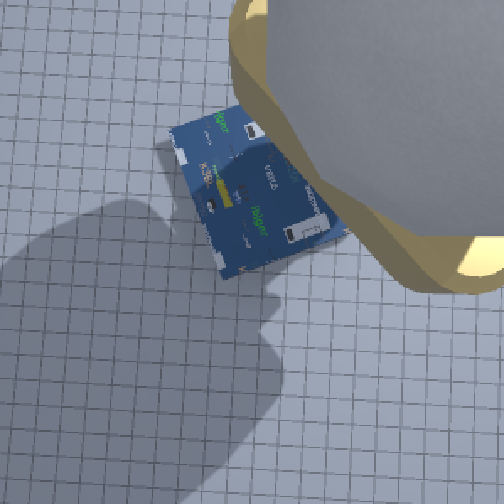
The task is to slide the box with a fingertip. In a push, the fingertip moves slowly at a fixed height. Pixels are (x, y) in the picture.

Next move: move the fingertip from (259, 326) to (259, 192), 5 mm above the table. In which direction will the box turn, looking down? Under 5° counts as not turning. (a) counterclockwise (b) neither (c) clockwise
b
